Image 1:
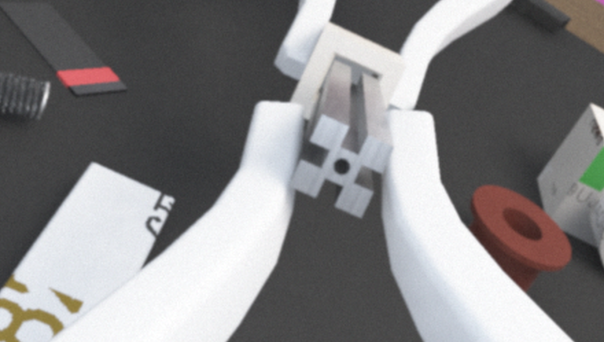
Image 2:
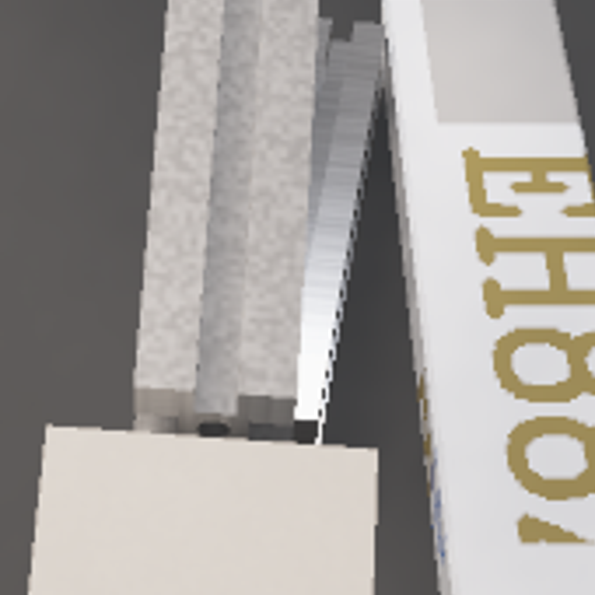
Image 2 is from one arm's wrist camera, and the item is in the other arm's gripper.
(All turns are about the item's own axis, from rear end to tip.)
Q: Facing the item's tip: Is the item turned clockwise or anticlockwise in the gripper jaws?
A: anticlockwise

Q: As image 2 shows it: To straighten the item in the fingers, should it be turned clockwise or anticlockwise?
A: clockwise

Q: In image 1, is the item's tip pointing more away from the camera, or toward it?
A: away

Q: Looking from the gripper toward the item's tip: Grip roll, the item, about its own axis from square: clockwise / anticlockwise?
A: clockwise
